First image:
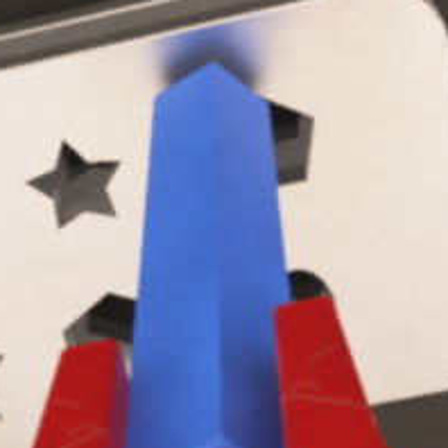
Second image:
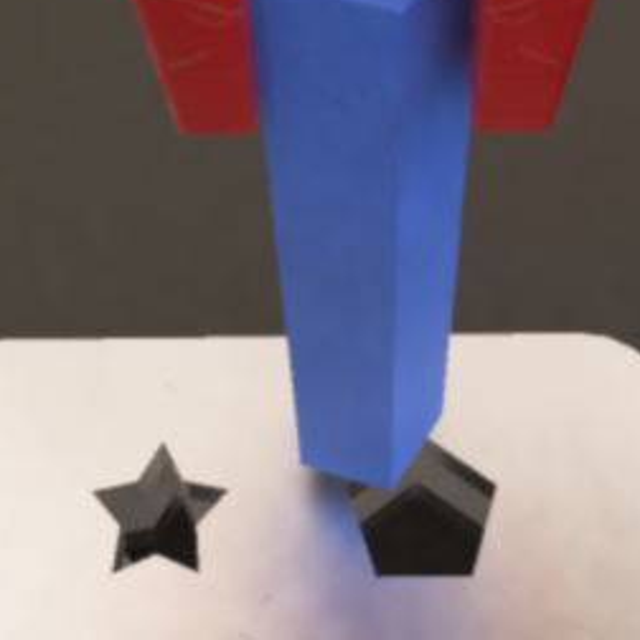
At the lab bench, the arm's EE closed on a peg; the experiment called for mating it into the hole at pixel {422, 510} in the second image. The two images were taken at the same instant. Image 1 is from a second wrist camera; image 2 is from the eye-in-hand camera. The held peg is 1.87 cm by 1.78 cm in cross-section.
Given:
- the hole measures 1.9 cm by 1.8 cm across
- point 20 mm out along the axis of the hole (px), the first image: (268, 195)
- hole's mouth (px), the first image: (263, 145)
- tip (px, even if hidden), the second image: (364, 418)
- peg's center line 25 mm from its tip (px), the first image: (210, 179)
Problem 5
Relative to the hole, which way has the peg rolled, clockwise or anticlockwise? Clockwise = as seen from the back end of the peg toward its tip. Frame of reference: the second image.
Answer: clockwise
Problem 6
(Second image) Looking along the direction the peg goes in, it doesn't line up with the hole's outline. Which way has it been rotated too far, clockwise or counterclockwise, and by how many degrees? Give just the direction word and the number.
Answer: clockwise 17
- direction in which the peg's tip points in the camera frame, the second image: [0.02, 0.58, 0.81]
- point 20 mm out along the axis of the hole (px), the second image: (426, 456)
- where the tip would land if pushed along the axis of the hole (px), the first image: (209, 103)
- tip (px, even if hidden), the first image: (209, 116)
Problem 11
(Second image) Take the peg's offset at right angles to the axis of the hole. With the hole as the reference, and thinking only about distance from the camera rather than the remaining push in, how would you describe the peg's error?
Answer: Further from the camera than the target
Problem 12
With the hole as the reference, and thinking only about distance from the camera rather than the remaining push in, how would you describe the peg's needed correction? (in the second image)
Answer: Closer to the camera
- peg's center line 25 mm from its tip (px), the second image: (362, 340)
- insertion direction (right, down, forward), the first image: [0.04, -0.35, 0.94]
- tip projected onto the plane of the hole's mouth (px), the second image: (364, 434)
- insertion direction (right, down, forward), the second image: [0.02, 0.58, 0.81]
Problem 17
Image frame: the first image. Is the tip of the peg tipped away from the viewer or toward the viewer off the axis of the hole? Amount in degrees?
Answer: 0°
